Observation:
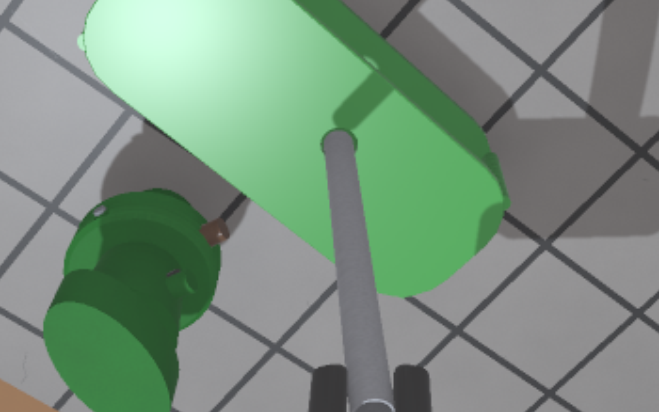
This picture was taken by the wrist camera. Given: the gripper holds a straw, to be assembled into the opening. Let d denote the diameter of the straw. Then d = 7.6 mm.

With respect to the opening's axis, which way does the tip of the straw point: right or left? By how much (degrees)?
4.1° left
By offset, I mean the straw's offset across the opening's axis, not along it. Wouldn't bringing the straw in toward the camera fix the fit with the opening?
No
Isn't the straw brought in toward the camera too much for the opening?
Yes
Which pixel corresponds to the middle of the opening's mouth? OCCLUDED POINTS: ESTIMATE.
[339, 144]
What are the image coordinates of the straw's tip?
[338, 143]
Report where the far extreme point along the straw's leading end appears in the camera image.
[337, 156]
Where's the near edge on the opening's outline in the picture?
[339, 127]
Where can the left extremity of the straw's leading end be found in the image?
[323, 143]
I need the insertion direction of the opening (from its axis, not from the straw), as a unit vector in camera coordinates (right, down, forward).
[-0.04, -0.42, 0.91]
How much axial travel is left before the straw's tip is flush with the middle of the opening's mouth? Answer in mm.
9.2 mm
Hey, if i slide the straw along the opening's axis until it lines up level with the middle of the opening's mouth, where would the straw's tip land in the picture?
[338, 128]
